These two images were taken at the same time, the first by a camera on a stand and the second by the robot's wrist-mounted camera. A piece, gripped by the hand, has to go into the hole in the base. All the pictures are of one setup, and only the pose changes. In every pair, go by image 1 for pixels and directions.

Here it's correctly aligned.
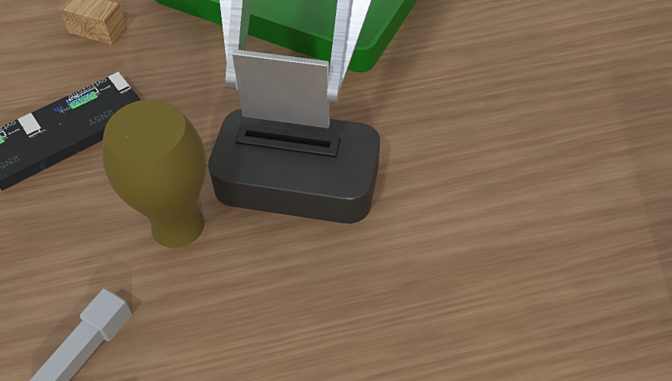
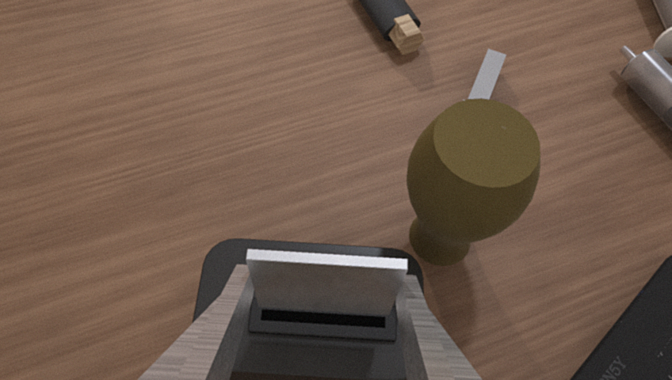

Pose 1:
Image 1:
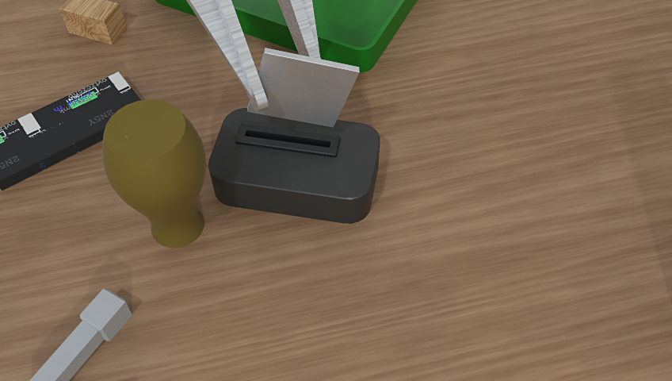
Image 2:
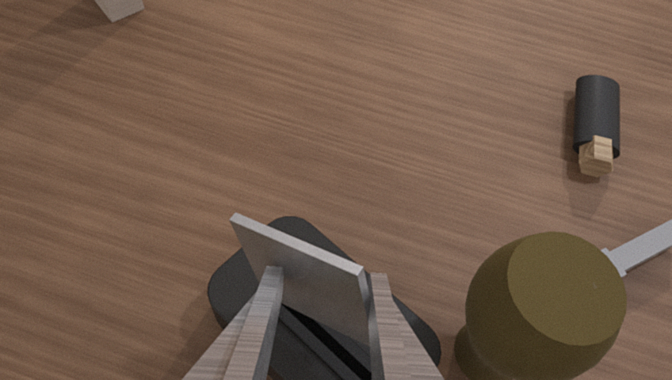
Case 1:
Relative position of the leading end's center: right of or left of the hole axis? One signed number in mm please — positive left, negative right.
-2.6

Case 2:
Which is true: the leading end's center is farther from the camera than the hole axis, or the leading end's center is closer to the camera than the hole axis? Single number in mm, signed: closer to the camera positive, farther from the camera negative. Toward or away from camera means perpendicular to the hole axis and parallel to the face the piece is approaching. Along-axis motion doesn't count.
0.5

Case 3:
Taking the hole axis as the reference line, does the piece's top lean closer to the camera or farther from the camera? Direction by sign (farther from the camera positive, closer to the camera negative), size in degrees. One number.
-5

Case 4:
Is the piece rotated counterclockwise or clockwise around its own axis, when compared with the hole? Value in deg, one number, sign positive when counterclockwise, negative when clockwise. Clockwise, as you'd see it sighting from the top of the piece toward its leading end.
11
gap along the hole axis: 16.8 mm

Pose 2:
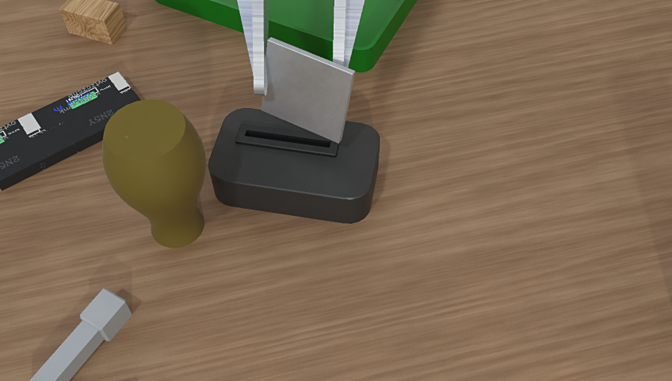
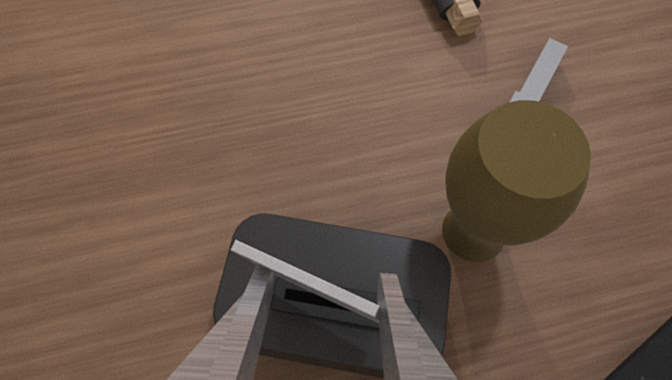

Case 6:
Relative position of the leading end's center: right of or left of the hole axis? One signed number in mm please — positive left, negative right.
-7.4

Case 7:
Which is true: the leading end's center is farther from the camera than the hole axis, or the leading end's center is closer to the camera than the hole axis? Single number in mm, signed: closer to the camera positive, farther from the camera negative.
1.9

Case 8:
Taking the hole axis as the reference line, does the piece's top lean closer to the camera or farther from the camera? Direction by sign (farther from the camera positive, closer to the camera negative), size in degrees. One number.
7

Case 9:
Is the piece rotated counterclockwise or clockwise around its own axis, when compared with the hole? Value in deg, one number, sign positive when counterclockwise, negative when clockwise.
-15
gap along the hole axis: 12.0 mm
